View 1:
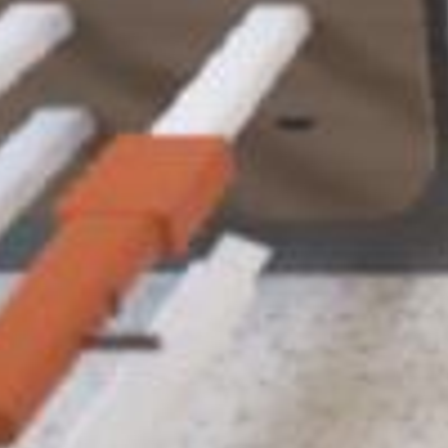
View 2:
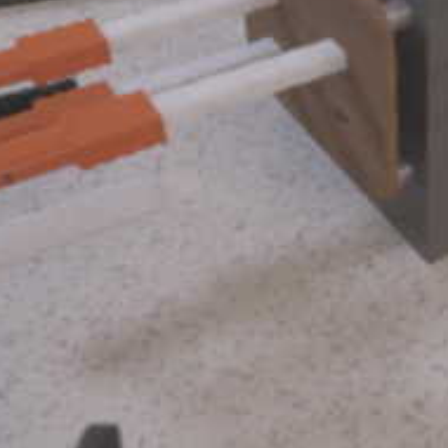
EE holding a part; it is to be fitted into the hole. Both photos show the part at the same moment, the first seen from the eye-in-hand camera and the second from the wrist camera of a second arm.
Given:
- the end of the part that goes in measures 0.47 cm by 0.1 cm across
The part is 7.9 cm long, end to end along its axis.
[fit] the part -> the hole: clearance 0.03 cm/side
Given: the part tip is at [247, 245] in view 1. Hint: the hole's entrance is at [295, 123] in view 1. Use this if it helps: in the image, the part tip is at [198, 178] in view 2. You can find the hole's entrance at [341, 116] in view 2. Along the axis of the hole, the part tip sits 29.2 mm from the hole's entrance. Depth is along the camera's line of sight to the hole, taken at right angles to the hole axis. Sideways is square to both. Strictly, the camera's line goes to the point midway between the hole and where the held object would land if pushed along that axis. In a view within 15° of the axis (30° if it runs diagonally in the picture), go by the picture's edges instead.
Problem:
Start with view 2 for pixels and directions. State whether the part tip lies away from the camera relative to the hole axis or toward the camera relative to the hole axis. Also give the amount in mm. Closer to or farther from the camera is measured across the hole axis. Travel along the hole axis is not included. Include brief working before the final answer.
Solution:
View 2: tip at [198, 178], hole at [341, 116]
View 1: tip at [247, 245], hole at [295, 123]
Let g be the gap along the axis, d the offset away from view 2's camera, and s the offset downward in view 2
s ≈ 1.4 mm
In view 2 it looks 25.9 mm out along the axis: 0.93 g + 0.37 d = 25.9
In view 1 it looks 13.0 mm out along the axis: 0.53 g + 0.81 d + 0.24 s = 13.0
Solving: g = 29.2 mm, d = -3.5 mm
Answer: Toward, 3.5 mm

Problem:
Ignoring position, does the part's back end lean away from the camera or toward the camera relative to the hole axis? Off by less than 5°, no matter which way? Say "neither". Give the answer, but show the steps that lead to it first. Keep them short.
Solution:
If it were straight, the part would be seen about 78° from end-on
It's seen about 80° from end-on
Its back end leans 80 - 78 = 2° away from the camera, so its tip points toward the camera
Answer: neither

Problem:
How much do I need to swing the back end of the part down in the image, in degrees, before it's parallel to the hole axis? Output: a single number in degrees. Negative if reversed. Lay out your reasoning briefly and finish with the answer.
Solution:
Tip at [198, 178]
20 mm back along its center line: [78, 219]
If it were straight, that would be at [79, 222]
The difference has a component of 2.9 px up in the image
At about 6.31 px/mm, that's 2.9 / 6.31 = 0.5 mm
Its back end leans asin(0.5 / 20) = 1° that way, so its tip points down in the image
Answer: 1
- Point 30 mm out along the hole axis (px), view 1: [211, 258]
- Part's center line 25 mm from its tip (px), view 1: [141, 405]
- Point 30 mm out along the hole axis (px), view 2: [187, 173]
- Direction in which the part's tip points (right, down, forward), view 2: [0.87, -0.29, 0.41]
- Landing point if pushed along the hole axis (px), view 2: [350, 121]
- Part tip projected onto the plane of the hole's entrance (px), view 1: [324, 116]

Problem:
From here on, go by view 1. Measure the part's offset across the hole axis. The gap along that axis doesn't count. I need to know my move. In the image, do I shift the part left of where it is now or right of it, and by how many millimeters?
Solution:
Left of it, 2.4 mm

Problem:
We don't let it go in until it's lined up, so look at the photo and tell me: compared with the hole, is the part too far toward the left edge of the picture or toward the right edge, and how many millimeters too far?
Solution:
Toward the right edge, 2.4 mm

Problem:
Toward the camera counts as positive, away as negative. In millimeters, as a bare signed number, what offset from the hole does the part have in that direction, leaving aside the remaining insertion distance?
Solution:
2.8
